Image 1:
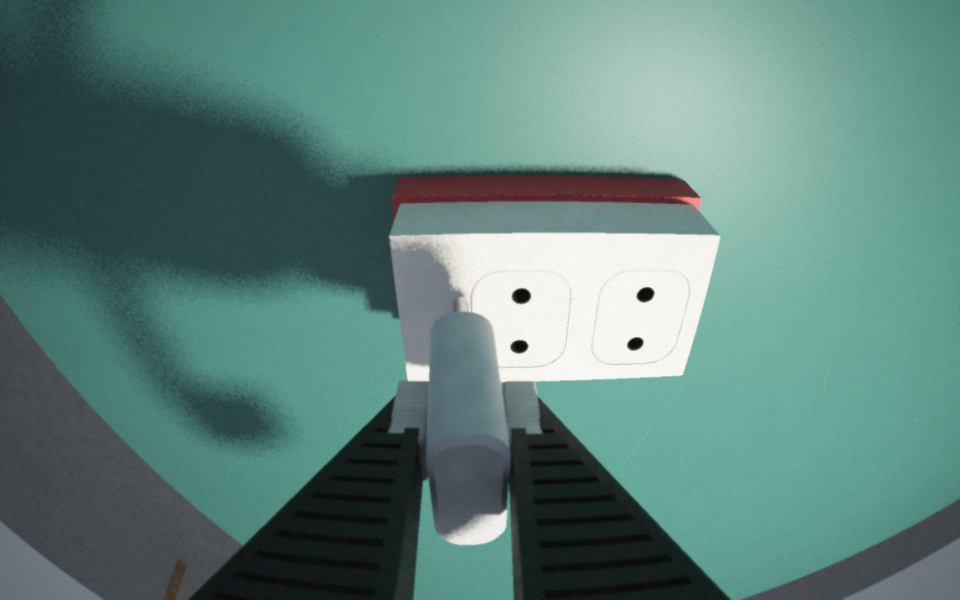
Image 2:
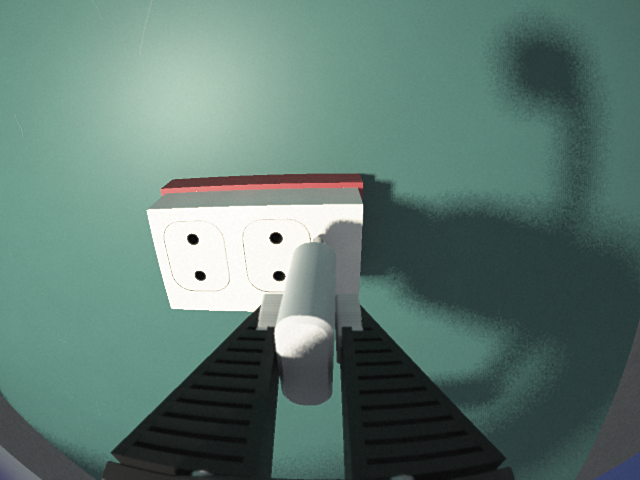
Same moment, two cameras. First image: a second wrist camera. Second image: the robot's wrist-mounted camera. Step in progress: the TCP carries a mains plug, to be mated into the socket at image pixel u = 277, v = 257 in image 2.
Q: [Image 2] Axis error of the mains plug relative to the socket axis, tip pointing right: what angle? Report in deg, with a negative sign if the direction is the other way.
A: +3
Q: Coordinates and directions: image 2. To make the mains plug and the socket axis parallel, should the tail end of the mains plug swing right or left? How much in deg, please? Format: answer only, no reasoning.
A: right, 3 degrees
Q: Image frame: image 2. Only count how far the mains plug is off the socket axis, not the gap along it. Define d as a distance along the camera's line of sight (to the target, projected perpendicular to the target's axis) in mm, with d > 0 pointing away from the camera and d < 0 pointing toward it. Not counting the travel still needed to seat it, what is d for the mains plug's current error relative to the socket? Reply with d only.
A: -3
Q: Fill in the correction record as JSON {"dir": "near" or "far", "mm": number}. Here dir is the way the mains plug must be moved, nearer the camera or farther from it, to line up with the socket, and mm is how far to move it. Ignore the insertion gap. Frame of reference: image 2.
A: {"dir": "far", "mm": 3}
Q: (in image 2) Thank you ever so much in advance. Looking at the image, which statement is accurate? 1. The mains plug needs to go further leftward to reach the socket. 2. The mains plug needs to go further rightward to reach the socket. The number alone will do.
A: 1
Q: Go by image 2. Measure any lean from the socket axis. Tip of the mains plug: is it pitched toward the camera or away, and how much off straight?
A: Toward, 2°
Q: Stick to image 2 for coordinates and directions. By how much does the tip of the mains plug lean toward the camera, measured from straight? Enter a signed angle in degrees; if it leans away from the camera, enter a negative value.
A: 2°
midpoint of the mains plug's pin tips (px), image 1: (461, 329)
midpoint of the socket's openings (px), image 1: (520, 322)
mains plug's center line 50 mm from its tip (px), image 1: (467, 461)
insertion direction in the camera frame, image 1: [0.00, -0.56, 0.83]
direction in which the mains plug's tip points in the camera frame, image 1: [-0.06, -0.54, 0.84]
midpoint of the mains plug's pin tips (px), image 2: (317, 260)
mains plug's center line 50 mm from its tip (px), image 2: (308, 344)
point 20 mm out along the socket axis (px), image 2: (272, 283)
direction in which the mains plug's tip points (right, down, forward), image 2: [0.06, -0.47, 0.88]
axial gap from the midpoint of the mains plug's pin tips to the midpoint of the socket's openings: 3 mm
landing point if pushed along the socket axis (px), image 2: (318, 257)
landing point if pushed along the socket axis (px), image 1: (461, 323)
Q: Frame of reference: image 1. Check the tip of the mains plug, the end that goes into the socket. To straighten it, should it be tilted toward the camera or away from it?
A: Toward the camera
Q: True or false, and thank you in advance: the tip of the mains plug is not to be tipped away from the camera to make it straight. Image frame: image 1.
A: True
